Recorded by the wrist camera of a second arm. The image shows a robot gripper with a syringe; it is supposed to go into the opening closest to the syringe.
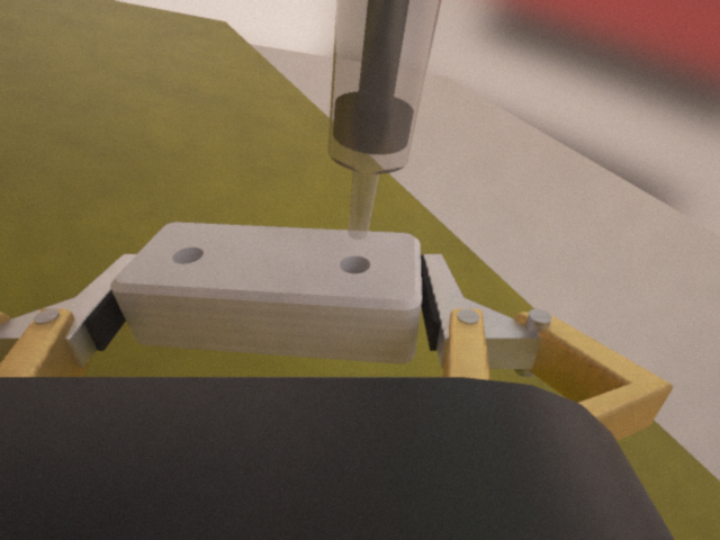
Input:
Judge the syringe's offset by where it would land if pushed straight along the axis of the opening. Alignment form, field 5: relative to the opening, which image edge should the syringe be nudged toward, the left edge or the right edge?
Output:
Left edge

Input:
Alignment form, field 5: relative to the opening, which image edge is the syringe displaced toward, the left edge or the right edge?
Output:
Right edge

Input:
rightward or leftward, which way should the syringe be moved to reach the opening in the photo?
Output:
leftward

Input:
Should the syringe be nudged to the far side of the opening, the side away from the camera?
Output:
No

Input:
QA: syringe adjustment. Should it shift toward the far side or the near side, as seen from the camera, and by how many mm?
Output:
Near side, 1.7 mm

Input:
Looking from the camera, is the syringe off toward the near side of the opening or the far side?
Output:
Far side

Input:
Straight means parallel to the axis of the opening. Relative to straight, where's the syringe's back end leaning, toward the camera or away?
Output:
It's leaning toward the camera.

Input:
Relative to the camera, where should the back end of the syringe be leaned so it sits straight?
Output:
Away from the camera

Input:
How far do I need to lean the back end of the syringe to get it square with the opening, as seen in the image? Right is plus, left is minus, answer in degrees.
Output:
-6°

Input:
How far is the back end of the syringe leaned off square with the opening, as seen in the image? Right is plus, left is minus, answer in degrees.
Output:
6°

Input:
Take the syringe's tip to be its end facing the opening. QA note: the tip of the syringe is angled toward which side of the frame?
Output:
Left
